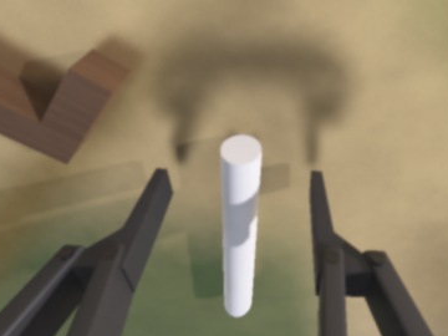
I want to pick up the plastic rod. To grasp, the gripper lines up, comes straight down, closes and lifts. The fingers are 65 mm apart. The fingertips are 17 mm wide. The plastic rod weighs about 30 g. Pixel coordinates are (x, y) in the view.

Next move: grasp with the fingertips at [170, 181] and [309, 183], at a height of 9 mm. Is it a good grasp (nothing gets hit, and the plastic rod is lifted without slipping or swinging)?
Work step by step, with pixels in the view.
Way in: clear.
The fingers overlap it by 8 mm from their tips.
Width at the pads: 18 mm
Once gripped, the pads press on it about 5° from head-on.
Weight: about 30 g
Center of mass: [239, 240], 48 mm horizontally from the middle of where it's gripped
The pads can hold that.
Answer: Yes
